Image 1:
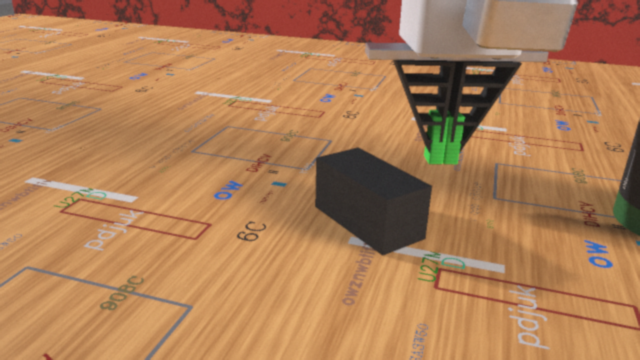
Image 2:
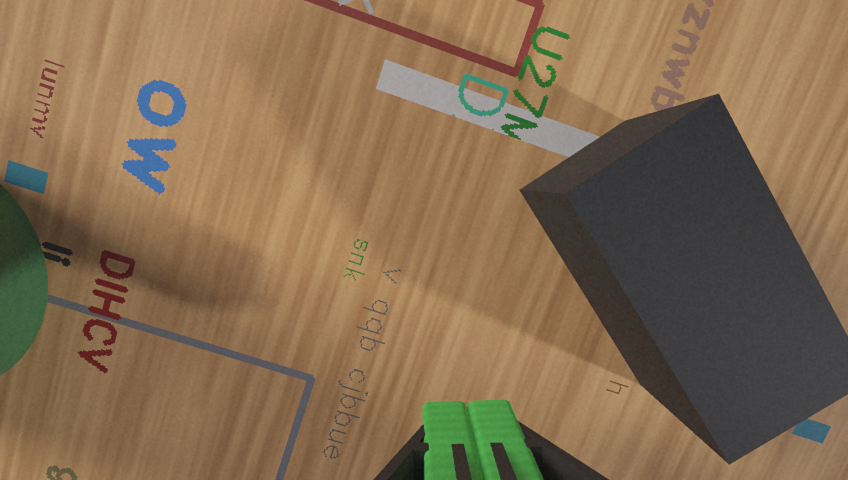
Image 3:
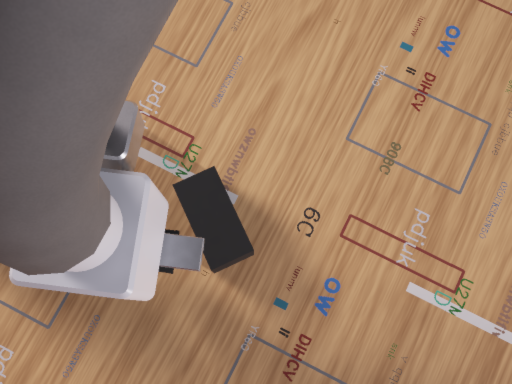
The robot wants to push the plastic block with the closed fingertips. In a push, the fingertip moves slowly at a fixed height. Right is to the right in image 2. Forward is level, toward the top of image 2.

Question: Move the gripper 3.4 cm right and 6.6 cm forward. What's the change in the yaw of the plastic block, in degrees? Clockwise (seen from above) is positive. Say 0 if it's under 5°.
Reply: 40
